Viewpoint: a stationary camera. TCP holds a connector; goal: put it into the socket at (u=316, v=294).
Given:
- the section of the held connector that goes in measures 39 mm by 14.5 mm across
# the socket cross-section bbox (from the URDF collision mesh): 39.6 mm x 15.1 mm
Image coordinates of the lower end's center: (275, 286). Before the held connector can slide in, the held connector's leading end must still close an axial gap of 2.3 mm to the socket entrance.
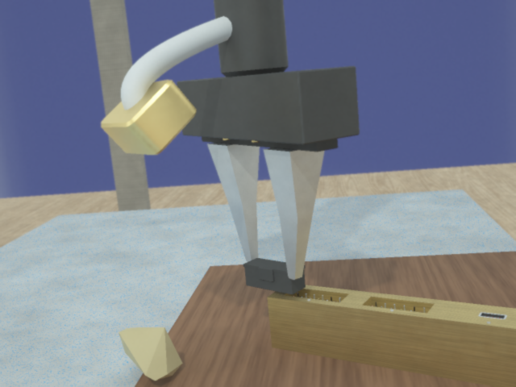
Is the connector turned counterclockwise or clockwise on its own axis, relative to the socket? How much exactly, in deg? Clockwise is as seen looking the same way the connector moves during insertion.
9 degrees clockwise
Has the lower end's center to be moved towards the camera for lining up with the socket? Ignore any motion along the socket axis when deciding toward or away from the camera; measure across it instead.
yes
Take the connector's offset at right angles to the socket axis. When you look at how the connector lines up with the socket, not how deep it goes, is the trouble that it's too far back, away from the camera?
Yes
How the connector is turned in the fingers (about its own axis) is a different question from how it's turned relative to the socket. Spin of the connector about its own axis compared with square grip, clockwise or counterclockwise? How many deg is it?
17 degrees counterclockwise
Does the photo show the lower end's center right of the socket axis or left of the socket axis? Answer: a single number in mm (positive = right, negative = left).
-26.1
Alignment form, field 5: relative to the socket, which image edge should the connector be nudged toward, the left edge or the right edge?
Right edge
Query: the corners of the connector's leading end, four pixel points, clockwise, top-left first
(246, 285), (259, 279), (305, 287), (292, 294)
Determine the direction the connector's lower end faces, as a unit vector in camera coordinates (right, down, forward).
[0.09, 0.98, 0.19]
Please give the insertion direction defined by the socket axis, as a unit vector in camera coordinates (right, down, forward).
[0.09, 0.98, 0.19]
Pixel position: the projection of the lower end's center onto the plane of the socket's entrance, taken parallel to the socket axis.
(275, 290)
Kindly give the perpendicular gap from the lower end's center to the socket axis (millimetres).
29.8
